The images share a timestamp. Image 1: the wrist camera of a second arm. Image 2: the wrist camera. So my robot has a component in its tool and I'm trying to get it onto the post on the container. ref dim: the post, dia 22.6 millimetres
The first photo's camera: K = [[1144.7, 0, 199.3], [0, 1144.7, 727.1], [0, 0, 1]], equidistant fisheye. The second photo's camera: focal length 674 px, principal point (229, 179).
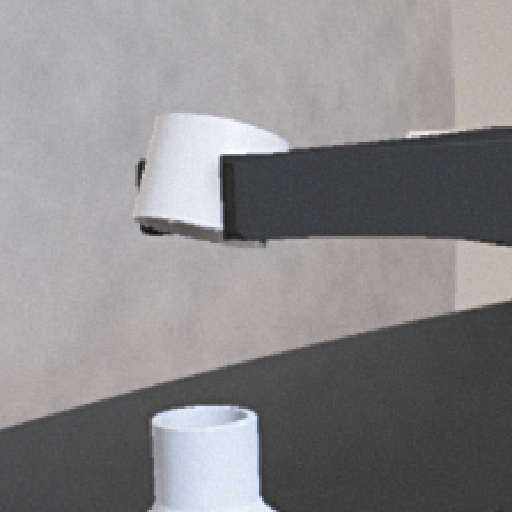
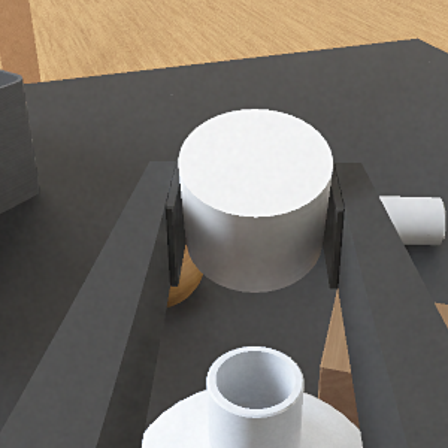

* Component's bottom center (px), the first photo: (199, 233)
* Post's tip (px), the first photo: (204, 416)
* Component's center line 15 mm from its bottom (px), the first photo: (215, 164)
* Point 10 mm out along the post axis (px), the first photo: (202, 370)
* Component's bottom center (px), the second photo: (254, 236)
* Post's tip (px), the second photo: (255, 378)
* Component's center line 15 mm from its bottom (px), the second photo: (254, 185)
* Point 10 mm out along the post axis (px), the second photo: (255, 345)
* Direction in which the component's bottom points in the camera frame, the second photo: [0.01, 0.70, 0.72]
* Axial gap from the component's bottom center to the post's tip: 39.3 mm
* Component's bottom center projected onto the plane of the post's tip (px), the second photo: (252, 379)
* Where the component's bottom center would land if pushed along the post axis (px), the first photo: (207, 416)

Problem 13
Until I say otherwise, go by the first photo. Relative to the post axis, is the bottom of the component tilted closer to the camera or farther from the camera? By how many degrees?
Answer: 10° closer

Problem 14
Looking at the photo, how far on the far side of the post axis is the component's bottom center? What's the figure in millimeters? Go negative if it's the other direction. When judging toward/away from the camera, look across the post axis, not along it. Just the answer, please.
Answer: -0.4

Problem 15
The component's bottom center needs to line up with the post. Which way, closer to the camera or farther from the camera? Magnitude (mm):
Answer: 0.4 mm farther

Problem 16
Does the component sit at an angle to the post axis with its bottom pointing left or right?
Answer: Left

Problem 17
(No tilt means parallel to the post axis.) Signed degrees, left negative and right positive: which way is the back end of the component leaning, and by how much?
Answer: +15°
